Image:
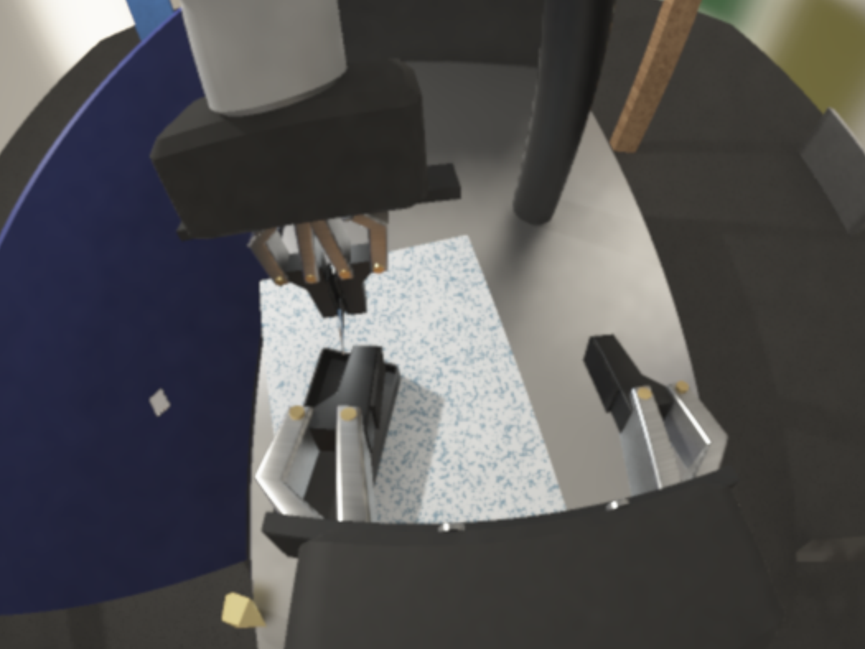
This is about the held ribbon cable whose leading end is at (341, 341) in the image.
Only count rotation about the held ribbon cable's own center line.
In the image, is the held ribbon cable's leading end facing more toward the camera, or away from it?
Toward
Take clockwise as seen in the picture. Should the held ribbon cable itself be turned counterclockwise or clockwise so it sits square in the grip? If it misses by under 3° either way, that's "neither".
Counterclockwise
